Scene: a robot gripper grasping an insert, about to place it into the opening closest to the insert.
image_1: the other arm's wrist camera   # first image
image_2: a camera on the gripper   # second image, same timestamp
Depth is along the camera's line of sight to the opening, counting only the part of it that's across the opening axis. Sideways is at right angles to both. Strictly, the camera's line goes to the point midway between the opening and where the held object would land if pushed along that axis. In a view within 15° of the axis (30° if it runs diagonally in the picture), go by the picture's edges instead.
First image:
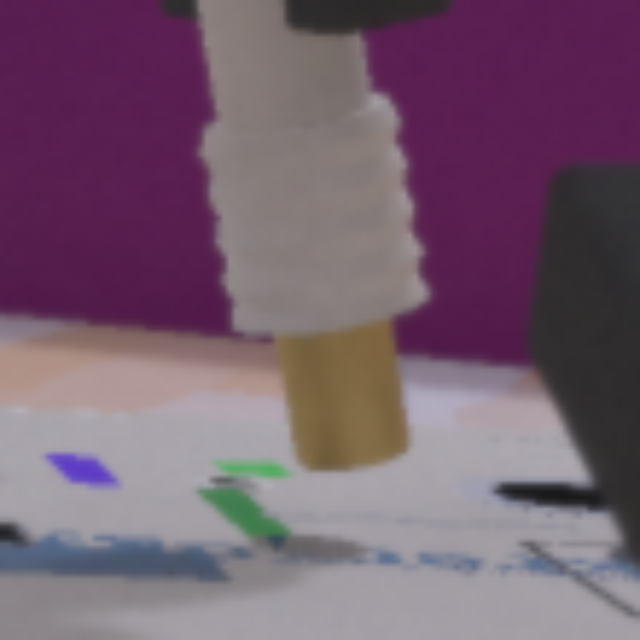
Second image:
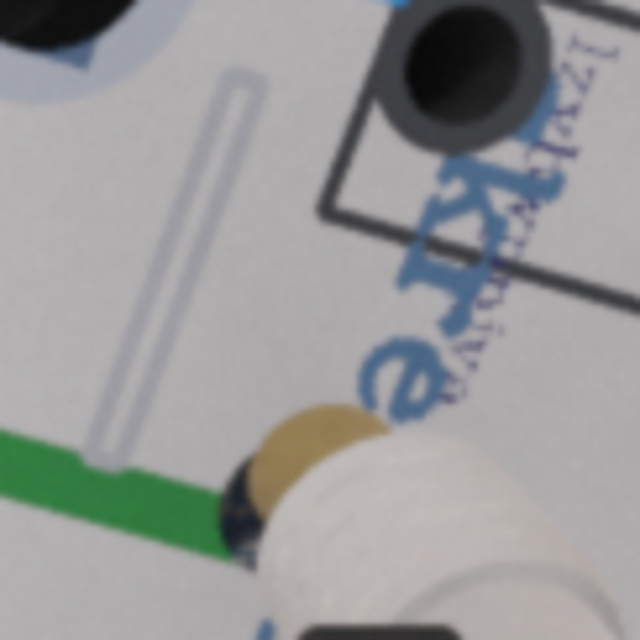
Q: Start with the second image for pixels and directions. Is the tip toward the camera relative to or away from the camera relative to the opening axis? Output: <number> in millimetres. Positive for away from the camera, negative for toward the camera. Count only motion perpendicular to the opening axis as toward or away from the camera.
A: -2.5
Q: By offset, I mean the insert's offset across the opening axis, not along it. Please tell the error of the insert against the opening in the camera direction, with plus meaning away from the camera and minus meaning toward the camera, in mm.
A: -2.5 mm
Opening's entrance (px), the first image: (310, 545)
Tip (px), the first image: (354, 454)
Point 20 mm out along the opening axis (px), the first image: (330, 274)
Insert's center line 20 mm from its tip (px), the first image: (308, 191)
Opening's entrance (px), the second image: (288, 510)
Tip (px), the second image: (319, 467)
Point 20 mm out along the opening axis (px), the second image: (432, 576)
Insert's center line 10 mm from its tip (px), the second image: (381, 541)
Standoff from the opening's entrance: 6.5 mm
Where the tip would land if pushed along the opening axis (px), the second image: (276, 449)
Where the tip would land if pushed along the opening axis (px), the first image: (347, 542)
